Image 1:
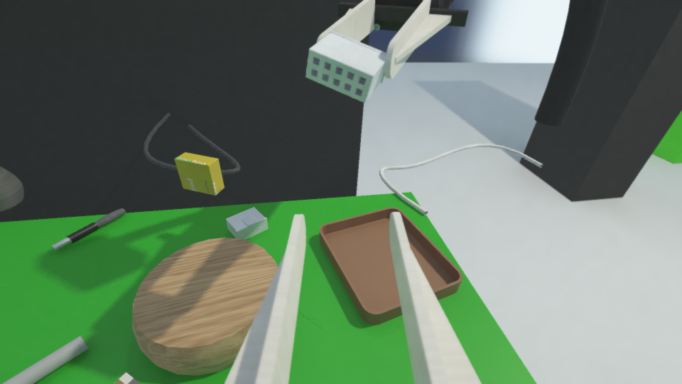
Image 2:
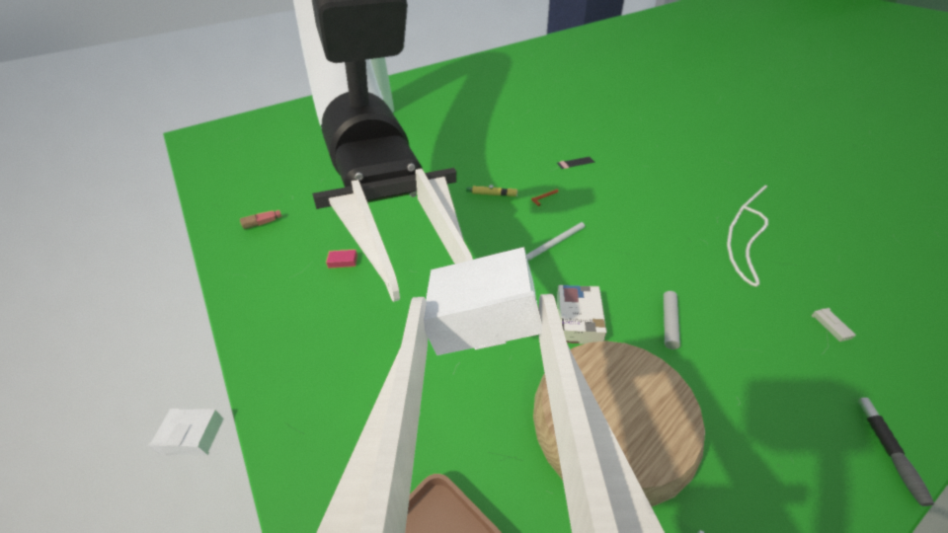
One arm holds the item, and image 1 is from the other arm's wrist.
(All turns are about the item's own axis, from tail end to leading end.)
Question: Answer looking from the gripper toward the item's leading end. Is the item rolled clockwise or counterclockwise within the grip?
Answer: counterclockwise
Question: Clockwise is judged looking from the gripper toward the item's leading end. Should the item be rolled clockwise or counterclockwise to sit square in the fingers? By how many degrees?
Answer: clockwise, 15°
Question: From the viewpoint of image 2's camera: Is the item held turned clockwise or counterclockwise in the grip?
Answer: counterclockwise
